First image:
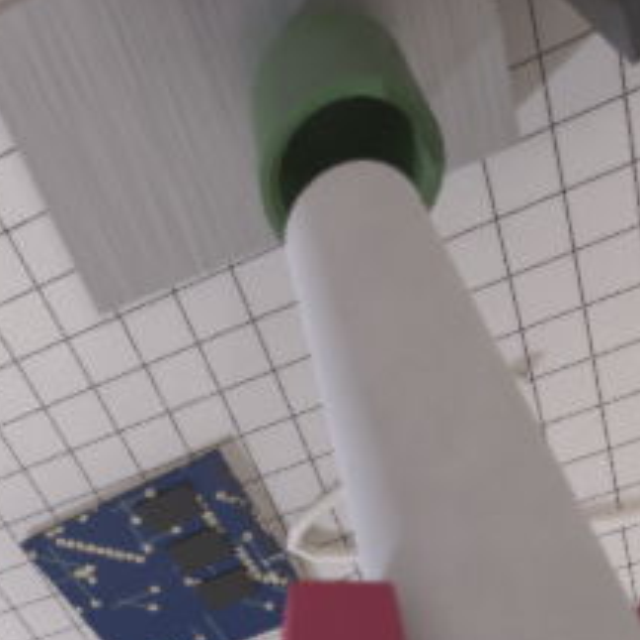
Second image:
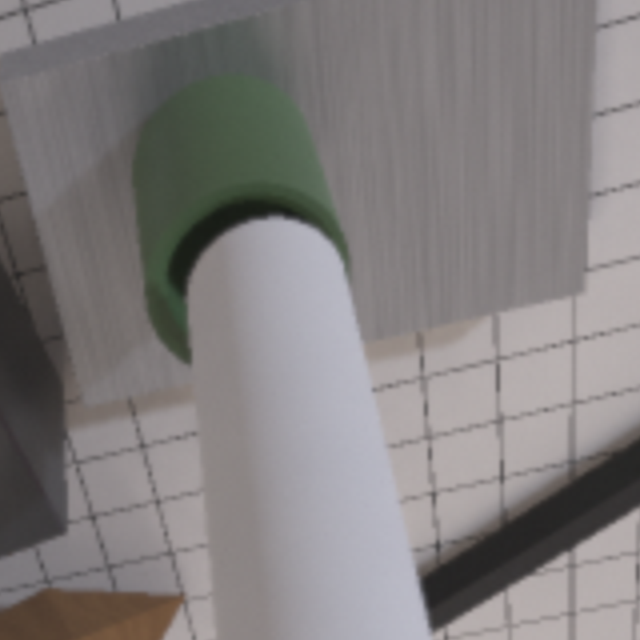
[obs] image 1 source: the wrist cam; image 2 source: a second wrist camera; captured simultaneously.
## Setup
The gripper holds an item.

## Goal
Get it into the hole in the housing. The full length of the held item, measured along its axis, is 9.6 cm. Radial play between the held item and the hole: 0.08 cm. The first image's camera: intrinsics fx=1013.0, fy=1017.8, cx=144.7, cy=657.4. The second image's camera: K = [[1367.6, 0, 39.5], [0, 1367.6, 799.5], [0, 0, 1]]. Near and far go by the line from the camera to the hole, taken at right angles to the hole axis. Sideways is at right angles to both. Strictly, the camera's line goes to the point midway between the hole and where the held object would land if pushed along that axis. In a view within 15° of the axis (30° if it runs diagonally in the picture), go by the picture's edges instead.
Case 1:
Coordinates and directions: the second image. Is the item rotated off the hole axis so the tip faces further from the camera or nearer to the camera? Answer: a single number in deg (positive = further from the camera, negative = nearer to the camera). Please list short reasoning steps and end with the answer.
Tip at (264, 286)
50 mm back along its center line: (307, 557)
If it were straight, that would be at (324, 547)
The difference has a component of 5.5 px further from the camera
At about 8.28 px/mm, that's 5.5 / 8.28 = 0.7 mm
Its tail end leans asin(0.7 / 50) = 1° that way, so its tip points nearer to the camera
Final answer: -1
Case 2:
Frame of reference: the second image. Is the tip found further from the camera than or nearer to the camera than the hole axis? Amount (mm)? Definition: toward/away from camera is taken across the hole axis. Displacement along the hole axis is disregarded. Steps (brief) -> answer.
The second image: tip at (264, 286), hole at (246, 285)
The first image: tip at (352, 228), hole at (351, 177)
Let g be the gap along the axis, d the offset away from the second image's camera, and s the offset to the right in the second image
s ≈ 2.0 mm
In the second image it looks 0.7 mm out along the axis: 0.48 g + 0.88 d - 0.01 s = 0.7
In the first image it looks 6.0 mm out along the axis: 0.37 g - 0.93 d + 0.04 s = 6.0
Solving: g = 7.6 mm, d = -3.3 mm
Final answer: 3.3 mm nearer
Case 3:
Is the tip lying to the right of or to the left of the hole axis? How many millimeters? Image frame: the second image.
2.0 mm right
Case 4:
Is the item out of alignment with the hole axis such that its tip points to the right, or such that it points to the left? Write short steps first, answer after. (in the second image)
Tip at (264, 286)
50 mm back along its center line: (307, 557)
If it were straight, that would be at (324, 547)
The difference has a component of 18.6 px to the left
At about 10.88 px/mm, that's 18.6 / 10.88 = 1.7 mm
Its tail end leans asin(1.7 / 50) = 2° that way, so its tip points to the right
Final answer: right
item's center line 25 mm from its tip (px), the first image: (382, 310)
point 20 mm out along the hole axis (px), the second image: (264, 370)
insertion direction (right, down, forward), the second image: [0.00, -0.74, 0.67]
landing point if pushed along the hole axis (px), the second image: (257, 256)
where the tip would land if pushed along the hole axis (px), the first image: (346, 205)
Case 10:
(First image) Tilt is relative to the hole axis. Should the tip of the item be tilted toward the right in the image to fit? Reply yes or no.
yes
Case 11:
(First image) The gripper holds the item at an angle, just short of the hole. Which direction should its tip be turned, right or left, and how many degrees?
Right, 2 degrees
